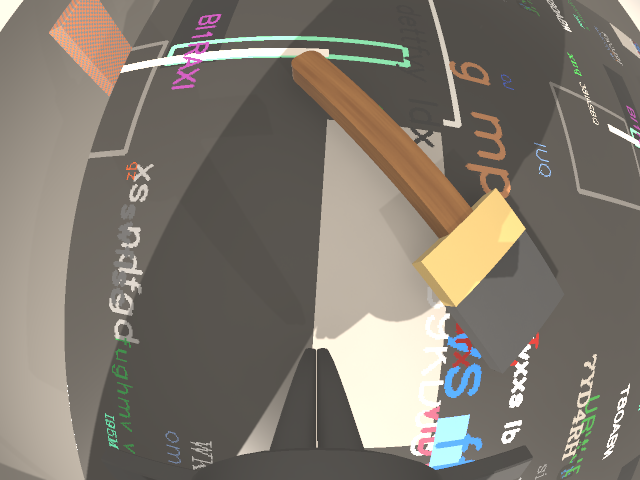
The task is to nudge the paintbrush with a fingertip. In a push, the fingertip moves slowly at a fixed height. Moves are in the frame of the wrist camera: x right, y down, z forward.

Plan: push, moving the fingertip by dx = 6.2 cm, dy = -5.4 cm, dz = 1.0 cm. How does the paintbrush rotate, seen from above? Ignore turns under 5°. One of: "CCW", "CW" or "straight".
straight

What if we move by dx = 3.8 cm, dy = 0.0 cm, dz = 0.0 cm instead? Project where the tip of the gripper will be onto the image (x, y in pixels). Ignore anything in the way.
(403, 350)

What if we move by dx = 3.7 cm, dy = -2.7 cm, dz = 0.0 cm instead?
(405, 289)

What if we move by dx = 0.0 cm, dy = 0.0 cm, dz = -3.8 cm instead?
(315, 397)

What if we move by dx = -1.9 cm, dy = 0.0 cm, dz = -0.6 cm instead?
(269, 357)
